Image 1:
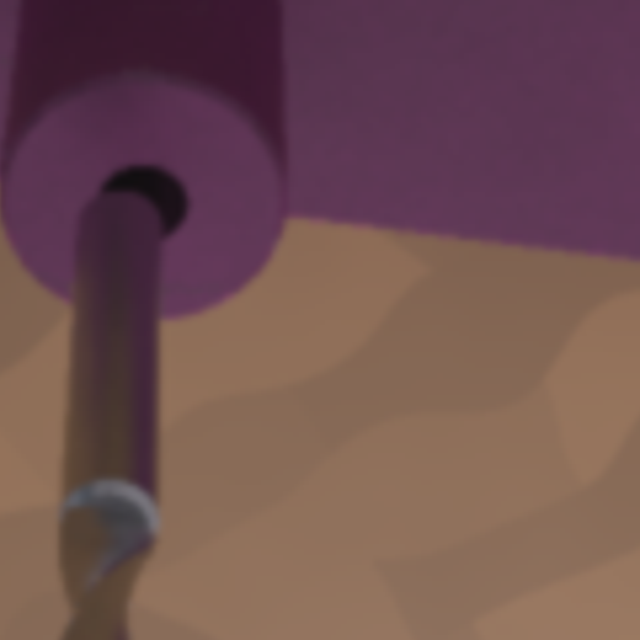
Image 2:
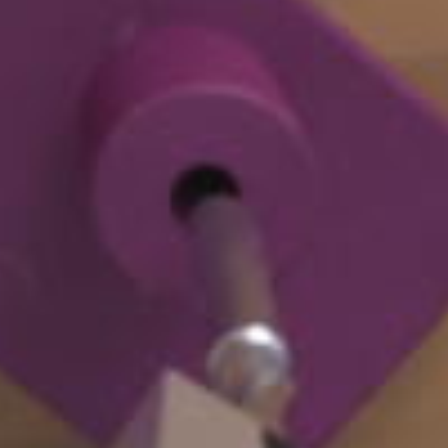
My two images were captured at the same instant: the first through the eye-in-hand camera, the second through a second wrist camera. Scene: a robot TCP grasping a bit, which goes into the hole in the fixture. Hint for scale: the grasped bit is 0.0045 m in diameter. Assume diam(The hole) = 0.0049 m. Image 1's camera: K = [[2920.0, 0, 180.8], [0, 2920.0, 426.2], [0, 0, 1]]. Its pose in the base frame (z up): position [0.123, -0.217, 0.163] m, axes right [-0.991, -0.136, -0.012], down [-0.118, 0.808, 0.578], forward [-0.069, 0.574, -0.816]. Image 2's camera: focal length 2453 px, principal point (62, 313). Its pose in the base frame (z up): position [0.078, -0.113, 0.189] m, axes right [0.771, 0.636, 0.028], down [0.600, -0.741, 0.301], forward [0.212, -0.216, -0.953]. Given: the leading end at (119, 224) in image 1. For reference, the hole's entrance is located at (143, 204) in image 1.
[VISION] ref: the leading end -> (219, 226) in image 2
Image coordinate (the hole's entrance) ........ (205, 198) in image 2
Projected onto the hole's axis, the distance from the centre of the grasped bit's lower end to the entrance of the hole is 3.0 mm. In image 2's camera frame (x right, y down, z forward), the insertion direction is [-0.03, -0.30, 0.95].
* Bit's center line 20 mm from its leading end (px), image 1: (112, 434)
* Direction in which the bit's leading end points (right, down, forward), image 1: [0.00, -0.55, 0.84]
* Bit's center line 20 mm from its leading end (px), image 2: (240, 324)
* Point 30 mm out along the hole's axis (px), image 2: (250, 336)
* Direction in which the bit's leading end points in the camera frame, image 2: [0.00, -0.32, 0.95]
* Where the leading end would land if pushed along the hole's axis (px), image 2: (215, 214)
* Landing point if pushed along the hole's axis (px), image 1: (121, 194)
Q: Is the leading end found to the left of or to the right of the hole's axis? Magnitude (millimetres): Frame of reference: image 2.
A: 0.3 mm right
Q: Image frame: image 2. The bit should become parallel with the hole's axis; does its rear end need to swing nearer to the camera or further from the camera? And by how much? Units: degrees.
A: 1° nearer
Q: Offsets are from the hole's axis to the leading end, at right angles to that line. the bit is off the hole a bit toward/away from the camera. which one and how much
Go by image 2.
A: away, 1.3 mm
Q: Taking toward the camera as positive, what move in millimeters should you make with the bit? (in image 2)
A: 1.3 mm
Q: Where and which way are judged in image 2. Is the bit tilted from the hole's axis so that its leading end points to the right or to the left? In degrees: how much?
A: 2° right
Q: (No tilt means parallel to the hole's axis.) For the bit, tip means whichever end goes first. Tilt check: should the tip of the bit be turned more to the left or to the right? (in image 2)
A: left
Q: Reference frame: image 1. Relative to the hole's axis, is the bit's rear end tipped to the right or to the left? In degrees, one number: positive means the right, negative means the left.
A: 1
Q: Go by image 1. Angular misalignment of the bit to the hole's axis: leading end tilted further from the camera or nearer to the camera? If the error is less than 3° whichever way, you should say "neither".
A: neither
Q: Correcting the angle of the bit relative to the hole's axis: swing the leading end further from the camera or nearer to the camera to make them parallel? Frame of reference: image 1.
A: Nearer
